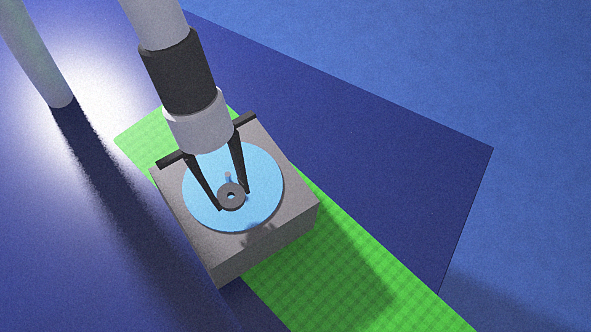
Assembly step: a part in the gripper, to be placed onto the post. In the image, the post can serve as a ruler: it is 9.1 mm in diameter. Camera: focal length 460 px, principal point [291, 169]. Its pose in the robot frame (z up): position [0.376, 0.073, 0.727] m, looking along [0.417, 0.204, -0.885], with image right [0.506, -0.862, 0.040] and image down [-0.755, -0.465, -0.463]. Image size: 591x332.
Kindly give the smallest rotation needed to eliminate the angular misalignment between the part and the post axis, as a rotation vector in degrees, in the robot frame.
[0, 0, 0]
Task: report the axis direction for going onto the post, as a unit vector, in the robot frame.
[0.00, 0.00, -1.00]
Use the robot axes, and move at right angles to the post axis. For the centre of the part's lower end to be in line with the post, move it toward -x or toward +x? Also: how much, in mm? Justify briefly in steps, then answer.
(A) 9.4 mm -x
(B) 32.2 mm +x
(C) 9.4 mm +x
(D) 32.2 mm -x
Move to the right ≈ 1.0 mm, along [0.69, -0.73, 0.00]
Move away from the viewer ≈ 43.1 mm, along [0.73, 0.69, 0.00]
x: 1.0 × 0.69 + 43.1 × 0.73 = 32.2 mm
Final answer: B
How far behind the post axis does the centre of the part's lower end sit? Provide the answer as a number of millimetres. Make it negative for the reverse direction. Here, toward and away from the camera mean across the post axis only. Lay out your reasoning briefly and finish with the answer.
Leading end at [231, 198], post at [227, 173]
Gap along the axis ≈ 9.2 mm
Pushed straight on, it lands at [231, 201]
Its miss has a component of 27.6 px toward the viewer
Scale that way ≈ 0.64 px/mm
Offset = 27.6 / 0.64 = 43.1 mm
Final answer: -43.1
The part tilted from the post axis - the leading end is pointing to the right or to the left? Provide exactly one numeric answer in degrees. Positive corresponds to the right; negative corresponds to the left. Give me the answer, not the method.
0
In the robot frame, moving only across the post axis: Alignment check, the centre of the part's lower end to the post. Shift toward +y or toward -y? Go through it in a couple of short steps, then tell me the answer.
Move to the right ≈ 1.0 mm, along [0.69, -0.73, 0.00]
Move away from the viewer ≈ 43.1 mm, along [0.73, 0.69, 0.00]
y: 1.0 × -0.73 + 43.1 × 0.69 = 29.0 mm
Final answer: +y
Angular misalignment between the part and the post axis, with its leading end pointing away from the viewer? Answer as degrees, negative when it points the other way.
0
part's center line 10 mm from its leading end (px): [230, 195]
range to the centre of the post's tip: 66.2 cm
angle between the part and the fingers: 22°
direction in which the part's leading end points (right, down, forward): [-0.04, 0.46, 0.89]
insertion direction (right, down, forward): [-0.04, 0.46, 0.89]
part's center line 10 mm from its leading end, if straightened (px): [230, 195]
